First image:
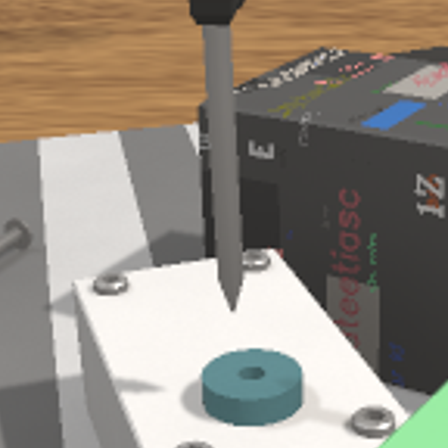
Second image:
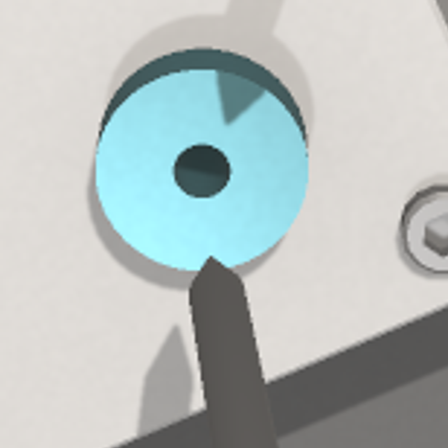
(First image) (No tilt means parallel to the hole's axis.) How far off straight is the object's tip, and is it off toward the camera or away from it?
4°, away from the camera
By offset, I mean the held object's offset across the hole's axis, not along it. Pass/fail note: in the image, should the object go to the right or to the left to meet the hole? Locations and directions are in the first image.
To the right
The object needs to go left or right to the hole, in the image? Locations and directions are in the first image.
Right
